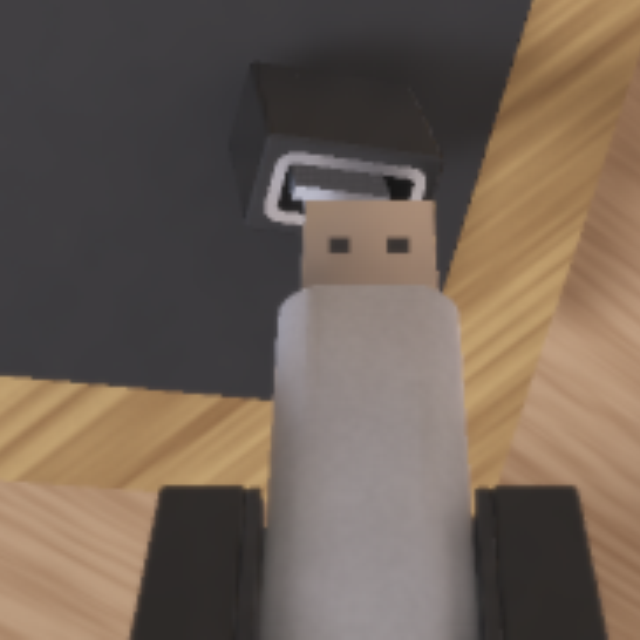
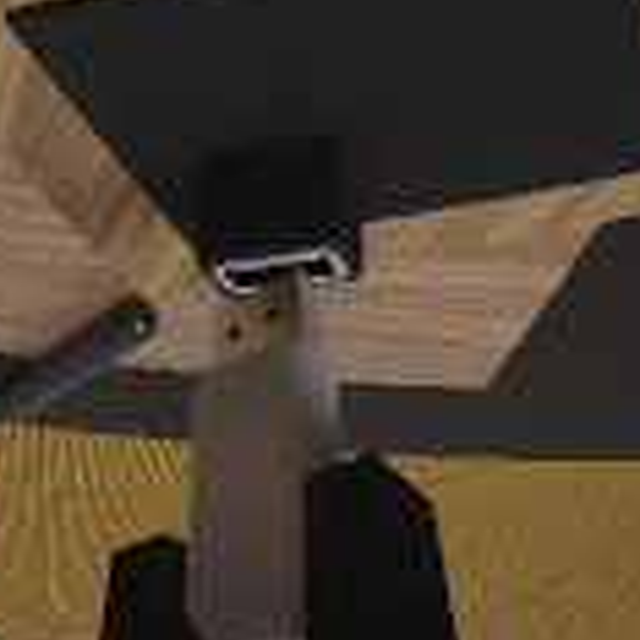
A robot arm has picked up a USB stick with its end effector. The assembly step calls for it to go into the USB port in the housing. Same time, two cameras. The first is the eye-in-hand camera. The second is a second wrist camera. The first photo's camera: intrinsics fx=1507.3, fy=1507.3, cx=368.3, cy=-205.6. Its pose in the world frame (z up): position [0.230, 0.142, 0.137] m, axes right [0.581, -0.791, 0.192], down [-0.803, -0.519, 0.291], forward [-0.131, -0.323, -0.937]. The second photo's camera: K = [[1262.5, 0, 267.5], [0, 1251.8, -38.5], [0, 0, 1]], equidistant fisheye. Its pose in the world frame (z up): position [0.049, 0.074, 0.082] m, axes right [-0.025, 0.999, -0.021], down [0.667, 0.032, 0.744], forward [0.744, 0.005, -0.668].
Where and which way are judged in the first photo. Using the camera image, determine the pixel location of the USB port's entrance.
(346, 194)
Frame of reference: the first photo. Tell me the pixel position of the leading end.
(368, 215)
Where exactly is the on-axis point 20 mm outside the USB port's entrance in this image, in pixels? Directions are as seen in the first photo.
(388, 325)
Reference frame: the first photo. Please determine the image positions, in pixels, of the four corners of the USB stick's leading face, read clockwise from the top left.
(304, 198), (433, 198), (432, 232), (305, 232)
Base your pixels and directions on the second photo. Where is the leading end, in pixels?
(266, 299)
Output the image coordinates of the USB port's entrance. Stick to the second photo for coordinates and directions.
(279, 271)
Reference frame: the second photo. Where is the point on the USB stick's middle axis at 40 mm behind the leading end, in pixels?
(265, 598)
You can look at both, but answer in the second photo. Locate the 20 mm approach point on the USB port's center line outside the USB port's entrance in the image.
(277, 432)
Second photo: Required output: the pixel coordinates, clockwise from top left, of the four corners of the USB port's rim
(220, 269), (325, 253), (339, 273), (236, 288)
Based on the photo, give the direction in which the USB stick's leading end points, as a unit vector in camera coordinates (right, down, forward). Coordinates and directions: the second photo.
[0.00, -0.51, 0.86]
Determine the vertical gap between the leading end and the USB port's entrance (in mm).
3.3 mm
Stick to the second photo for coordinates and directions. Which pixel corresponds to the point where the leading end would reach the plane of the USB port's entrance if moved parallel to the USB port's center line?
(266, 273)
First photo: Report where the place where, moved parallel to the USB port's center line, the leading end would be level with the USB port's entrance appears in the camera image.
(362, 196)
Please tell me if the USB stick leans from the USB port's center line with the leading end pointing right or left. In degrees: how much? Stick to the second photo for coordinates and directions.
left, 1°
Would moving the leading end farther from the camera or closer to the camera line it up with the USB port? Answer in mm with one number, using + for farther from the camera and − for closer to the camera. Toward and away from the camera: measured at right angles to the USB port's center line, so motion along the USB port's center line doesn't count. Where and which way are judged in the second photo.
-0.6
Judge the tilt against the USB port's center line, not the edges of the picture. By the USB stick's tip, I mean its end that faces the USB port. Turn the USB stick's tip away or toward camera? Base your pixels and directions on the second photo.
toward
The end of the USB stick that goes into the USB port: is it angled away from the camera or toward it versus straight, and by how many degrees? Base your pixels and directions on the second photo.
Away from the camera, 17°
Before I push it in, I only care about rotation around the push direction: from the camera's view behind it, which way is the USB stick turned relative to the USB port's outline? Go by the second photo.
Counterclockwise
